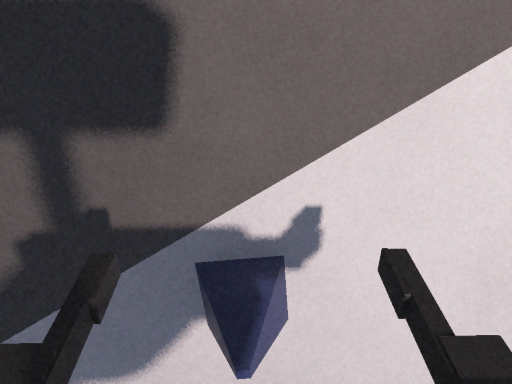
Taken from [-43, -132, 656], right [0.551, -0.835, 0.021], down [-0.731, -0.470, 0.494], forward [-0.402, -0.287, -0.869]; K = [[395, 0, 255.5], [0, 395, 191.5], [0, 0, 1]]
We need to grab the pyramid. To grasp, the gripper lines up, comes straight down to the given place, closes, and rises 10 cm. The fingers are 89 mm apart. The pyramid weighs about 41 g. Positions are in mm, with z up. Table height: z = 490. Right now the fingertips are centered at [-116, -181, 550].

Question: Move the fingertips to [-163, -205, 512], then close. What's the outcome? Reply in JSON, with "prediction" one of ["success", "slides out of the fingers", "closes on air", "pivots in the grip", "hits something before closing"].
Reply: {"prediction": "slides out of the fingers"}

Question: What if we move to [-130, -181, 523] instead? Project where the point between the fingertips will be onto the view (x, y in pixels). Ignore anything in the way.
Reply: [230, 241]

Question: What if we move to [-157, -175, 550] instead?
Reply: [177, 325]
